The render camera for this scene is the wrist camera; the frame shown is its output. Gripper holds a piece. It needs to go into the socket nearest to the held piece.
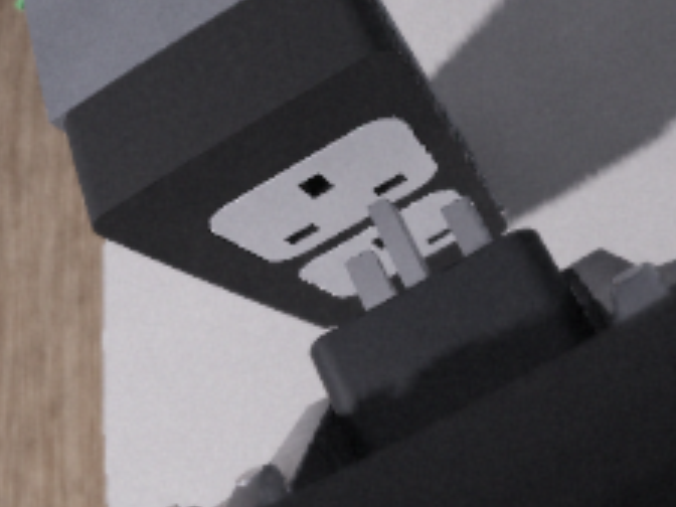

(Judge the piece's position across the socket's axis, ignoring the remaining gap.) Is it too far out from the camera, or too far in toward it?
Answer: Too far in toward the camera, 8.8 mm.

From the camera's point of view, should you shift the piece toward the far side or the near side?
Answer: The far side

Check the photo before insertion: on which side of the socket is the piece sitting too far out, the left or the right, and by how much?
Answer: The right, 9.6 mm

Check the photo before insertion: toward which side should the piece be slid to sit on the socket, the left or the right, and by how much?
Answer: The left, 9.6 mm

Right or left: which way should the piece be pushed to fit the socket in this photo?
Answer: It should be pushed to the left.
